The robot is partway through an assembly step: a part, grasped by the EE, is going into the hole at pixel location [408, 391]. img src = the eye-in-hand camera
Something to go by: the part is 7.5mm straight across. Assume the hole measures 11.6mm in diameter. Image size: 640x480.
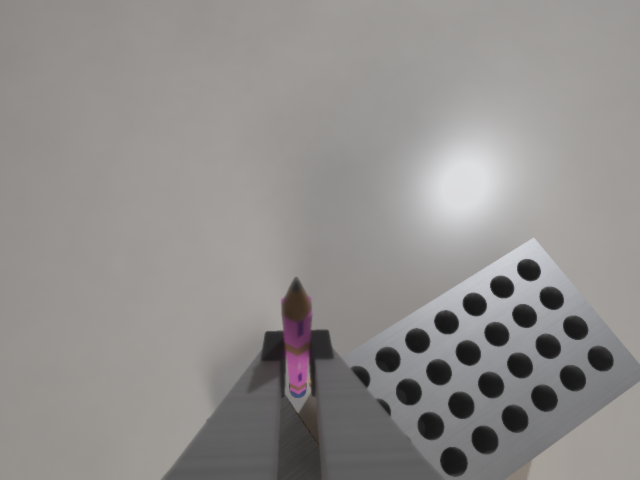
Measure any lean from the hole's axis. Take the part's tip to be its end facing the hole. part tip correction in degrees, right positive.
3
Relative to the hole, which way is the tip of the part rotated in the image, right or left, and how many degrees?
Left, 3 degrees
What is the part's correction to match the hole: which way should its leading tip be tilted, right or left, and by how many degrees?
Right, 3 degrees
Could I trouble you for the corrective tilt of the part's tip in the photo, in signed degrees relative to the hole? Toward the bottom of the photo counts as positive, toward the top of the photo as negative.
-3°
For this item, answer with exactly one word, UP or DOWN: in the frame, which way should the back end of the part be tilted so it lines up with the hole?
DOWN
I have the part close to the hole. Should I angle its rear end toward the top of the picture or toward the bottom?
Bottom
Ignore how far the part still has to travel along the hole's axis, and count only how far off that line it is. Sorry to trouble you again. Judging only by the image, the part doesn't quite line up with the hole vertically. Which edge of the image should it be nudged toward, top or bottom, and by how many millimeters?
Bottom, 1 mm
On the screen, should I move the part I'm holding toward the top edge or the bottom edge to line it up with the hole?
bottom
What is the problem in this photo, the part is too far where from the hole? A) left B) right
A
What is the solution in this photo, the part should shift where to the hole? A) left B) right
B
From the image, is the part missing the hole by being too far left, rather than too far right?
Yes
